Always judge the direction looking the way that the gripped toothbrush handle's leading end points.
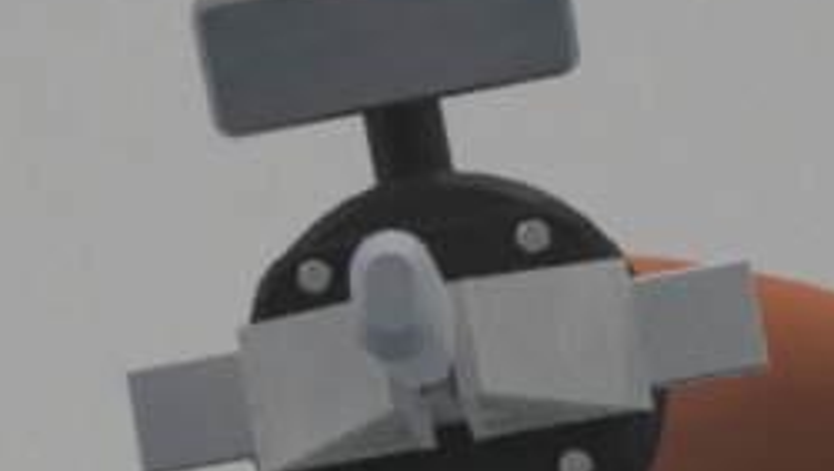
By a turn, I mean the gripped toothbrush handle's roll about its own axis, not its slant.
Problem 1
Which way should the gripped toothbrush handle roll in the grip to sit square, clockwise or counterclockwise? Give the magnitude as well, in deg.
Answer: clockwise, 7°
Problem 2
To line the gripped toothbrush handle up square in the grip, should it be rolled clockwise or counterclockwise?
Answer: clockwise
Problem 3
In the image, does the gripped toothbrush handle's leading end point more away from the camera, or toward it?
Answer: toward
